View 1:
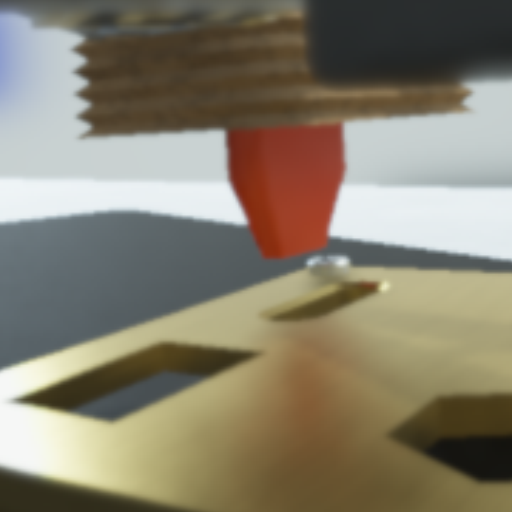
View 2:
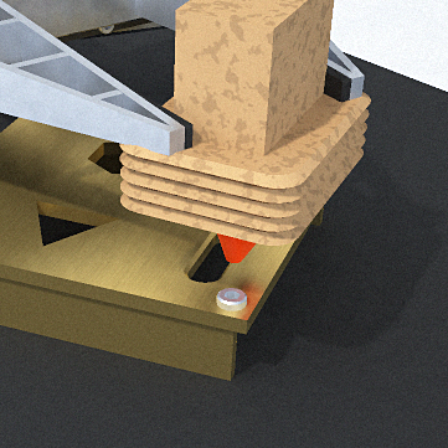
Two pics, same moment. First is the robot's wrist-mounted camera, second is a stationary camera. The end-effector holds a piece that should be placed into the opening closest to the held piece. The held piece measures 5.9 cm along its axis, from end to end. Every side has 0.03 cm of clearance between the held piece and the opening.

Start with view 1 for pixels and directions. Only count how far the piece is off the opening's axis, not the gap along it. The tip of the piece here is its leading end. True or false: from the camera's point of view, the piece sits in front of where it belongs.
False
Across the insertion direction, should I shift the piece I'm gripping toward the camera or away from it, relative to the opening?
I should shift it toward the camera.
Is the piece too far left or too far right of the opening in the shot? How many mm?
Left, 4.1 mm
